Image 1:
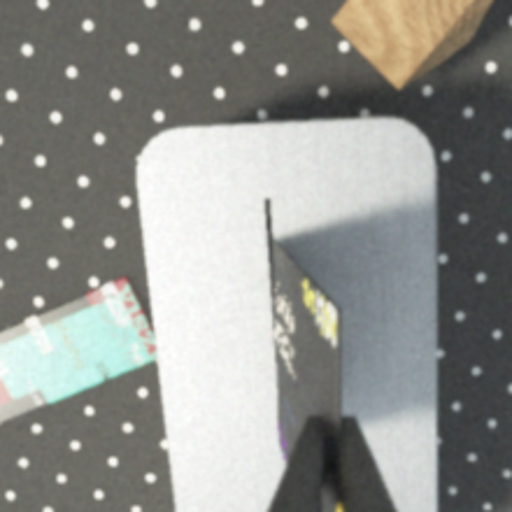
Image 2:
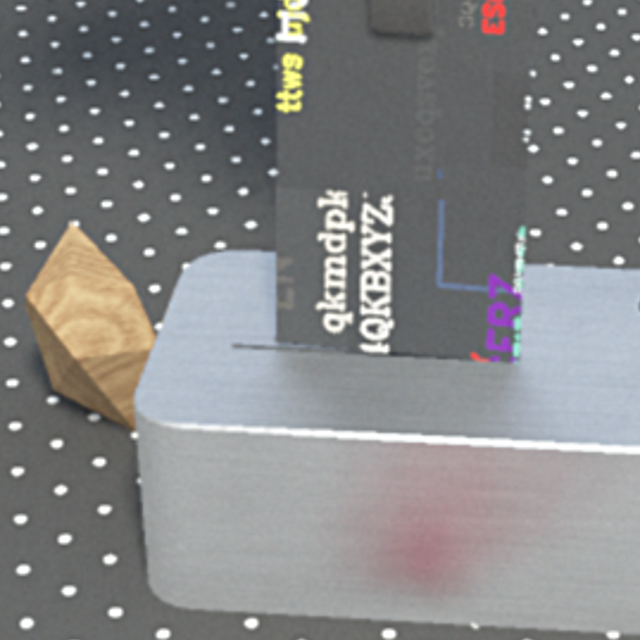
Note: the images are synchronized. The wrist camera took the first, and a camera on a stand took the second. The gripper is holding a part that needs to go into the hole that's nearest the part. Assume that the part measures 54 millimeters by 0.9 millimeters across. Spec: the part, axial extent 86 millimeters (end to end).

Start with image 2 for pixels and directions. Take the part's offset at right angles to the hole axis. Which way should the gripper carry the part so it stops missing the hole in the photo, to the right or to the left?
It should carry it to the left.

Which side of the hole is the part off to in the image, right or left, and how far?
Right, 9.3 mm

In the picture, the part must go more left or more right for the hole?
More left

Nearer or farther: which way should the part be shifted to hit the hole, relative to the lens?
Farther

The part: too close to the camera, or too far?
Too close

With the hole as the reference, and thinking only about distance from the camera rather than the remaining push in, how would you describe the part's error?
Closer to the camera than the target

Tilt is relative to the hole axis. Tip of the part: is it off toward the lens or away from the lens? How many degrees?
Toward the lens, 9.8°

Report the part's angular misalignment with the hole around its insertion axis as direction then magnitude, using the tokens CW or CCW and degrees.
CW 2.3

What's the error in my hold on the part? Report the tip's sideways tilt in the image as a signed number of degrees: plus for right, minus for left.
-2.5°
